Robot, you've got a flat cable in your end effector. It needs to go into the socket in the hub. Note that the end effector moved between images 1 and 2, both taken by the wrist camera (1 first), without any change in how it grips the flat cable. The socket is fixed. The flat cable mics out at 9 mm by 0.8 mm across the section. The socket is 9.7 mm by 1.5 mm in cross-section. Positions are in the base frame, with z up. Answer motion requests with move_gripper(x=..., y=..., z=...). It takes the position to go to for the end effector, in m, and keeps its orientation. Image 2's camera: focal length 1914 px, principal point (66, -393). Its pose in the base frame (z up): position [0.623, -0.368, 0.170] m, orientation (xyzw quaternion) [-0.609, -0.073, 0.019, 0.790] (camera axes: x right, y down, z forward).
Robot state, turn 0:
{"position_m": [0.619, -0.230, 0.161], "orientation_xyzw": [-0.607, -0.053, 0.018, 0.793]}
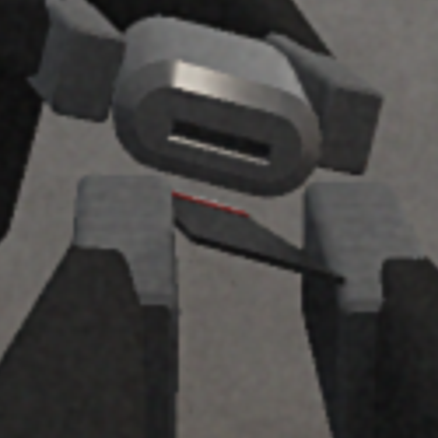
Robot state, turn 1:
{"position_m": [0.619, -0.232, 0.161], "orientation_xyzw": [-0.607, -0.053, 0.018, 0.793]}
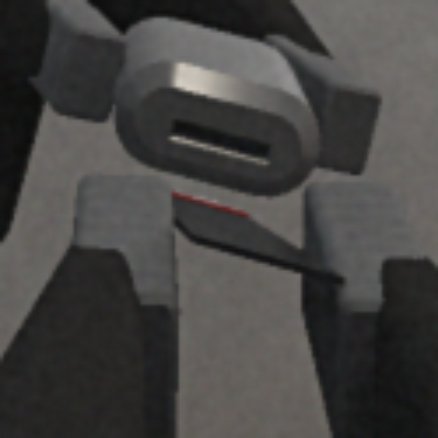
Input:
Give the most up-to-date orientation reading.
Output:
[-0.607, -0.053, 0.018, 0.793]
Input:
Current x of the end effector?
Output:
0.619 m
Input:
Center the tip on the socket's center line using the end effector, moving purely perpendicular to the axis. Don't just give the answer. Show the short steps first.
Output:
Now at [0.619, -0.232, 0.161]
Move by [0.004, 0.001, 0.000]
x: 0.619 + 0.004 = 0.623
y: -0.232 + 0.001 = -0.231
z: 0.161 + 0.000 = 0.161
Final answer: move_gripper(x=0.623, y=-0.231, z=0.161)
